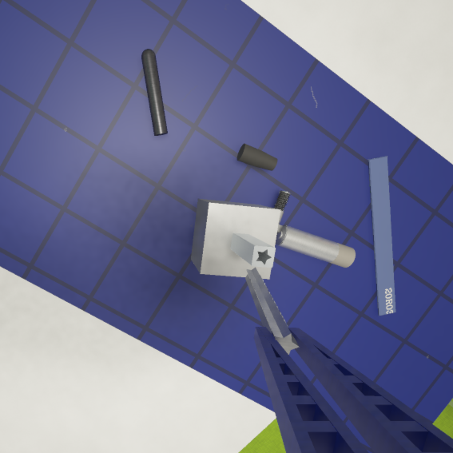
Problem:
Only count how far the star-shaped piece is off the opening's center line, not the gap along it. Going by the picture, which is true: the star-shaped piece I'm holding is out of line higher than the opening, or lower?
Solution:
lower
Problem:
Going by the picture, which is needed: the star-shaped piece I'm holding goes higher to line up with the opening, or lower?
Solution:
higher
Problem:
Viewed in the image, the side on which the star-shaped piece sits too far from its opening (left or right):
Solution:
Left
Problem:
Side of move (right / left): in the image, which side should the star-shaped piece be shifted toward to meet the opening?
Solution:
Right
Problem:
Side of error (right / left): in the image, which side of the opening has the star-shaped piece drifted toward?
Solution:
Left
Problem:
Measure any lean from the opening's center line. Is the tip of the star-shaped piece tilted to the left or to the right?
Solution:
The tip is tilted to the right.
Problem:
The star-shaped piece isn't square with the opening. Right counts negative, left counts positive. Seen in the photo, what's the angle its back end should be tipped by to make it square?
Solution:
-12.0°
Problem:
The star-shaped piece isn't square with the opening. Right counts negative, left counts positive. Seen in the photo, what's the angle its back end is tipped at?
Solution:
12.0°
